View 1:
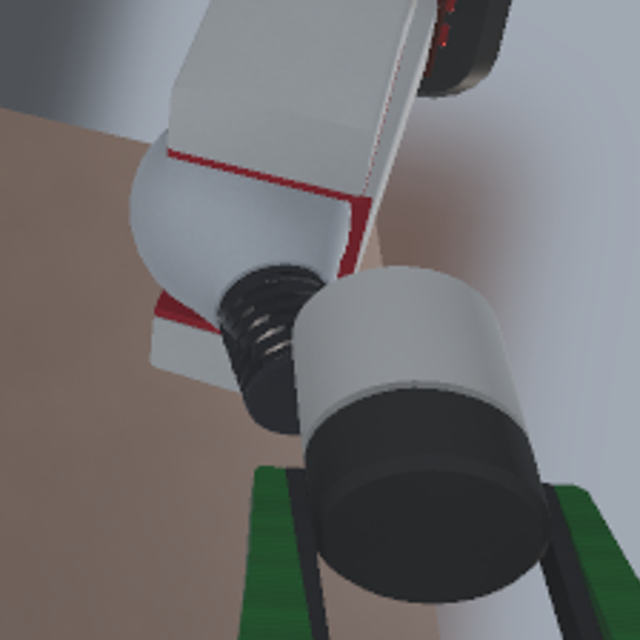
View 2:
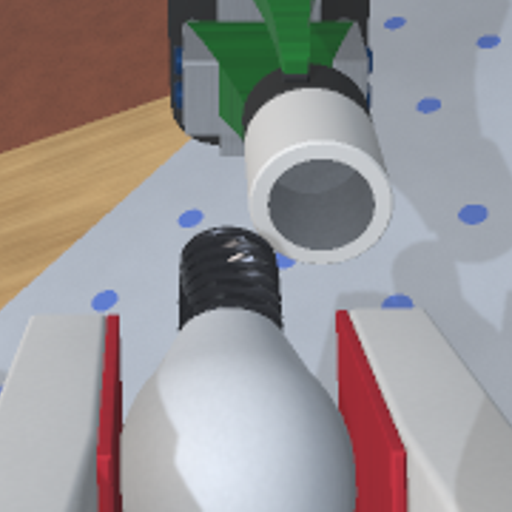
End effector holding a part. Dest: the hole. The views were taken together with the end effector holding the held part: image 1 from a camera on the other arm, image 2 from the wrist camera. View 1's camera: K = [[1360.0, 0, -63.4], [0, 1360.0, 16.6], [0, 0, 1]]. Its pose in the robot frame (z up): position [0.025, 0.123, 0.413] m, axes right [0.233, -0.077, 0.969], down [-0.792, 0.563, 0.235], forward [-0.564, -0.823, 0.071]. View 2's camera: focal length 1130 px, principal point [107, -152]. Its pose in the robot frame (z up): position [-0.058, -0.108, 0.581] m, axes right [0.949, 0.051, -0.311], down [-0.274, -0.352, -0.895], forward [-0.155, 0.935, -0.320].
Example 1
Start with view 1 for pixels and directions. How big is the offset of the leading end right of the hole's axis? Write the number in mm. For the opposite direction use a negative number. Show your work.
Leading end at [307, 396], hole at [393, 336]
Gap along the axis ≈ 2.9 mm
Pushed straight in, it lands at [309, 417]
Its miss has a component of 94.4 px left
Scale that way ≈ 9.89 px/mm
Offset = 94.4 / 9.89 = 9.5 mm
Answer: -9.5

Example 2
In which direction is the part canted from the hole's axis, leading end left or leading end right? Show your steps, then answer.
Leading end at [307, 396]
30 mm back along its center line: [239, 214]
If it were straight, that would be at [288, 214]
The difference has a component of 48.0 px left
At about 8.0 px/mm, that's 48.0 / 8.0 = 6.0 mm
Its back end leans asin(6.0 / 30) = 12° that way, so its leading end points right
Answer: right

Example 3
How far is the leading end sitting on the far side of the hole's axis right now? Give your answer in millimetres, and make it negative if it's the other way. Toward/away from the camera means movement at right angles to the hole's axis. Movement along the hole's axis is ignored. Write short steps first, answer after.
View 1: leading end at [307, 396], hole at [393, 336]
View 2: leading end at [228, 258], hole at [321, 205]
Let g be the gap along the axis, d the offset away from view 1's camera, and s the offset to the right in view 1
s ≈ -9.5 mm
In view 1 it looks -5.4 mm out along the axis: 0.72 g - 0.69 d - 0.03 s = -5.4
In view 2 it looks -14.1 mm across the axis (right is positive): -0.92 d + 0.38 s = -14.1
Solving: g = 3.0 mm, d = 11.4 mm
Answer: +11.4
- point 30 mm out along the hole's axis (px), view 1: [360, 151]
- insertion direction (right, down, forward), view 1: [-0.14, 0.55, -0.83]
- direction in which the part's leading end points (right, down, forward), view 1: [0.06, 0.54, -0.84]
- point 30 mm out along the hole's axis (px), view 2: [349, 359]
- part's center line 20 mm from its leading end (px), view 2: [232, 386]
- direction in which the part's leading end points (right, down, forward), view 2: [0.07, -0.48, 0.88]
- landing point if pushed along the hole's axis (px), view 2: [227, 245]

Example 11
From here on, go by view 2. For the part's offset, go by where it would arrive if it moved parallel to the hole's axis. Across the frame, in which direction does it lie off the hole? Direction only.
left

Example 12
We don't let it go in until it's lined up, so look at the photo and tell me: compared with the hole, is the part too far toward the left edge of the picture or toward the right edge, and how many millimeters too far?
Toward the left edge, 13.7 mm
